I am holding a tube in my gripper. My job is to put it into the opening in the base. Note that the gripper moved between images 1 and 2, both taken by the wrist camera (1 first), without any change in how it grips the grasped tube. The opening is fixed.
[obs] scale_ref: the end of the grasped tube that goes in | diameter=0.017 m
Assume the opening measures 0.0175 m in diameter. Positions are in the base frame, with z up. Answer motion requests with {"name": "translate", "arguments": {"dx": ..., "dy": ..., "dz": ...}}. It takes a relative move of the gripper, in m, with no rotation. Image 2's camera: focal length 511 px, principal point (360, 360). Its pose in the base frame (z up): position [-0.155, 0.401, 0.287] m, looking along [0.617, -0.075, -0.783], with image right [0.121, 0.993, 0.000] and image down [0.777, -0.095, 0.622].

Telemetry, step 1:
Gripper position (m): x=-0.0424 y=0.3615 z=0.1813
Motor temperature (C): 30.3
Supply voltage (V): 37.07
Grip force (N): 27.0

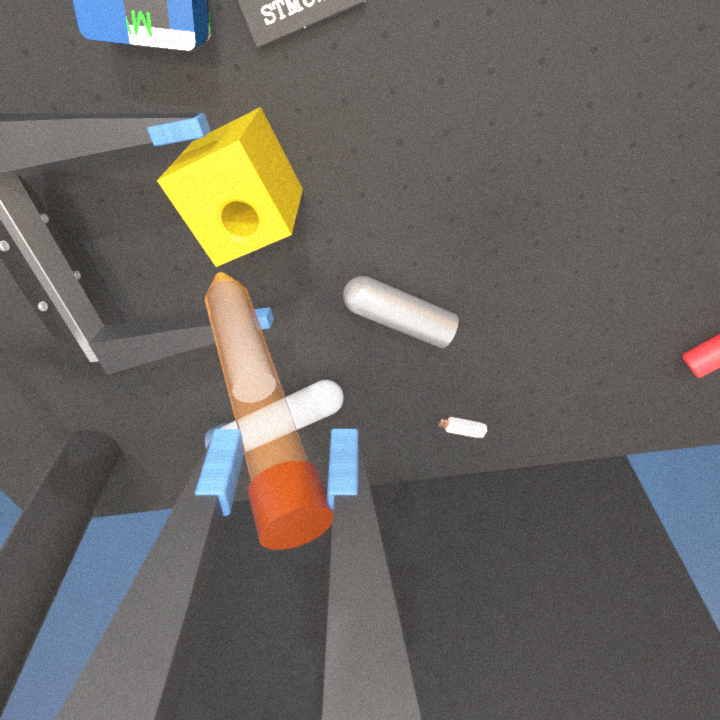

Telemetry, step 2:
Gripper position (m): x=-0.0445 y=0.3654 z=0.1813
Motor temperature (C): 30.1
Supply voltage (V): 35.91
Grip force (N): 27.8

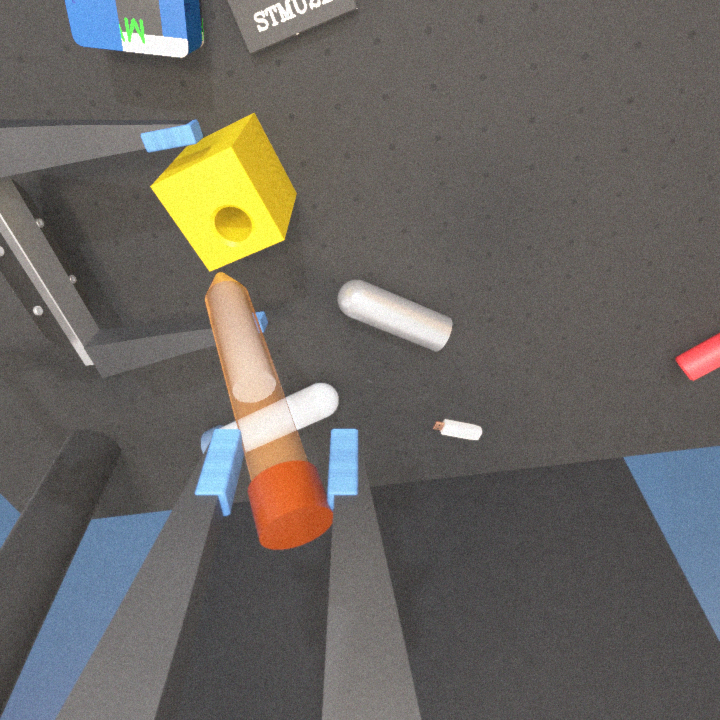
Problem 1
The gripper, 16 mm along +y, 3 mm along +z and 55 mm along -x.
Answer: {"name": "translate", "arguments": {"dx": -0.0550, "dy": 0.0160, "dz": 0.0030}}
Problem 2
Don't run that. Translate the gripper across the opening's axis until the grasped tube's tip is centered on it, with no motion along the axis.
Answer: {"name": "translate", "arguments": {"dx": -0.0051, "dy": -0.0013, "dz": 0.0000}}
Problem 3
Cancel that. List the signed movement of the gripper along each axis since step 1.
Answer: x=-0.0021 y=0.0039 z=0.0000
